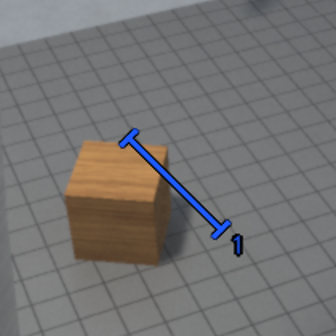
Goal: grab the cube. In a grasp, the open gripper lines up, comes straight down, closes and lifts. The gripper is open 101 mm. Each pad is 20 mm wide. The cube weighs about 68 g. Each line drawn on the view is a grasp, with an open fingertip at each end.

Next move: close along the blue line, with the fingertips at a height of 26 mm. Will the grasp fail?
Yes
